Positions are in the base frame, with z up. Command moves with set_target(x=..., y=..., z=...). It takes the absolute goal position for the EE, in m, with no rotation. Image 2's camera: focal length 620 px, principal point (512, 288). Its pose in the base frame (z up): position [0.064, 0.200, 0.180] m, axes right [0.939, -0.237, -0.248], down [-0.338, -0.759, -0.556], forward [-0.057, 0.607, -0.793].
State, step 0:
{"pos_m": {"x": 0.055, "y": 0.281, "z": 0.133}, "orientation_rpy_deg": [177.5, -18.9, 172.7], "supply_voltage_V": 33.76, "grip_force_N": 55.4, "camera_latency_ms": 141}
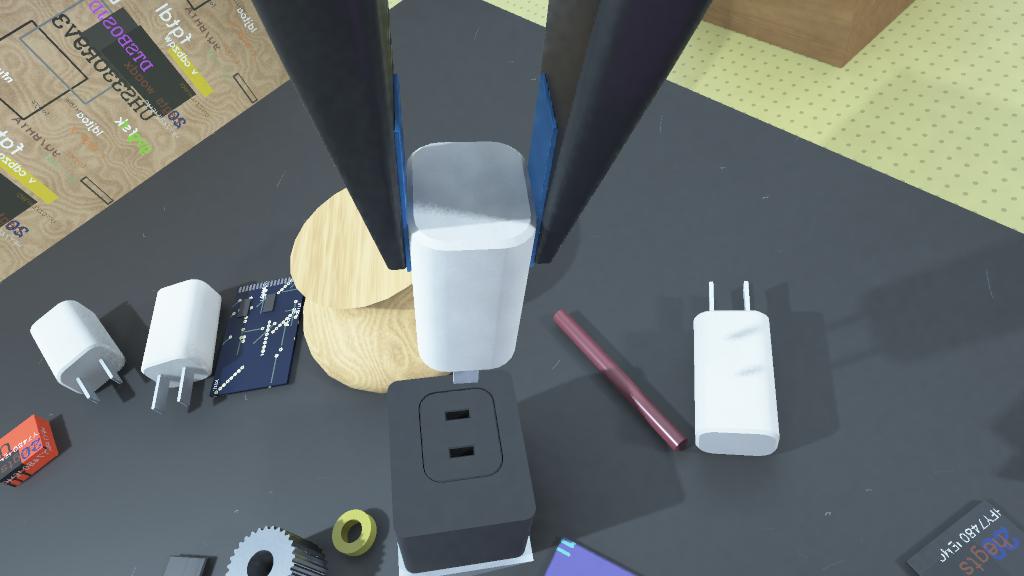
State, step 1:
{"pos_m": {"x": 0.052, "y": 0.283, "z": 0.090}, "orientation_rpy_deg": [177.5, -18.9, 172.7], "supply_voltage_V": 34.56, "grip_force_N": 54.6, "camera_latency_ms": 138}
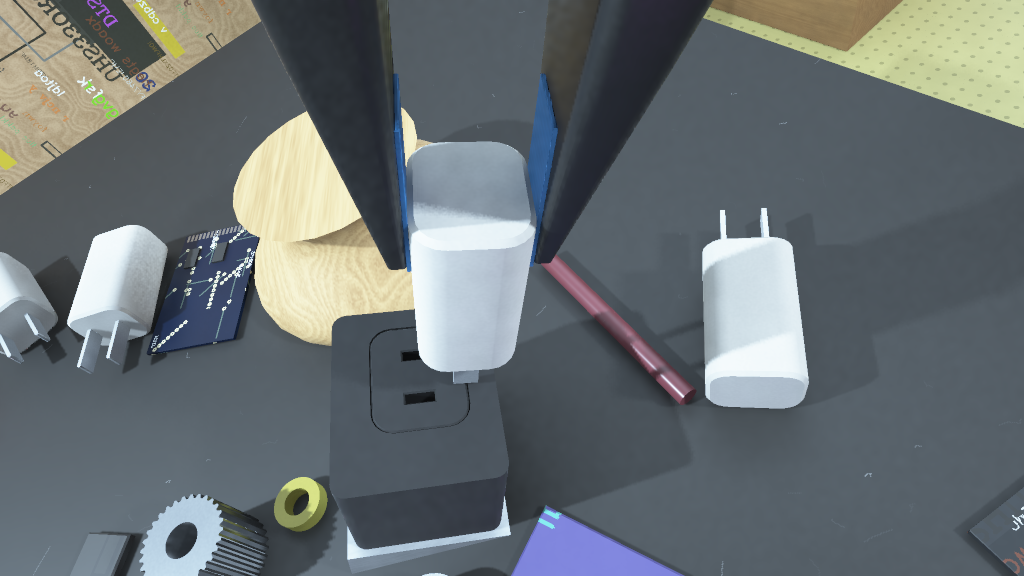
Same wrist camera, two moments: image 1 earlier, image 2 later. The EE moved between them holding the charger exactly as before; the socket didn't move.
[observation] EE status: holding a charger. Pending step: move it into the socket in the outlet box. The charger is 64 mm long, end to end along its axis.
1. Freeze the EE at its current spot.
set_target(x=0.052, y=0.283, z=0.090)

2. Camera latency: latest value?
138 ms

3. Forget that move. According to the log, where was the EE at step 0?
{"x": 0.055, "y": 0.281, "z": 0.133}
